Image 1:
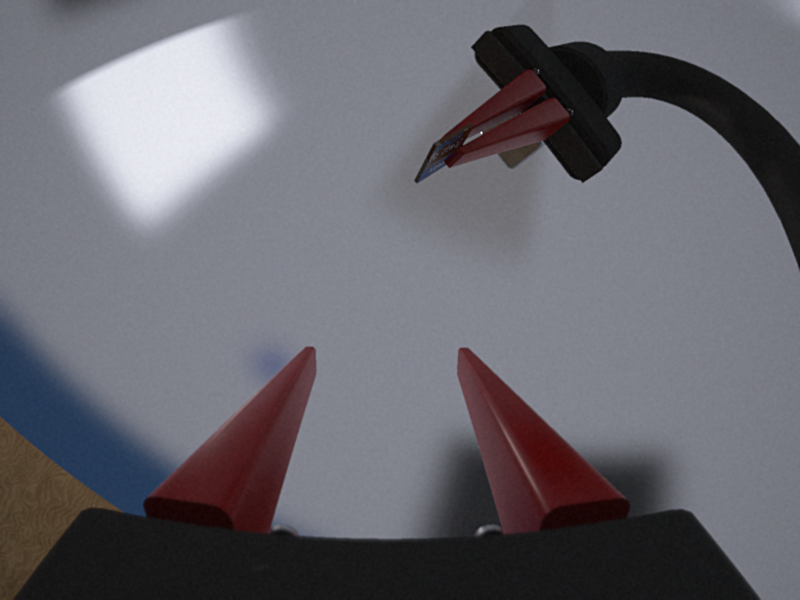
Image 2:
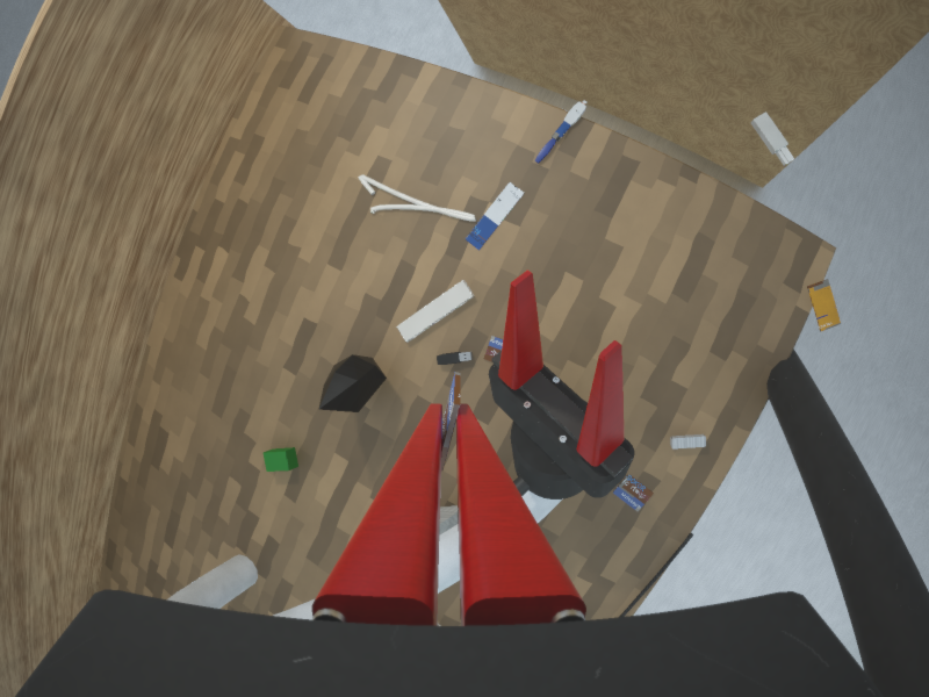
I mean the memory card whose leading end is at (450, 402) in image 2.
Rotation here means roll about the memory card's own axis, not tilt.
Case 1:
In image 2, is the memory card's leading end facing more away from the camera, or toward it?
Away
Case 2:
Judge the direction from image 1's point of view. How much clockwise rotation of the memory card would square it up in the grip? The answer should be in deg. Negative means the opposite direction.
13
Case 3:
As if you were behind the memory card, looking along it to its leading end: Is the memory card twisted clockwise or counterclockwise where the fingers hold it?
Clockwise
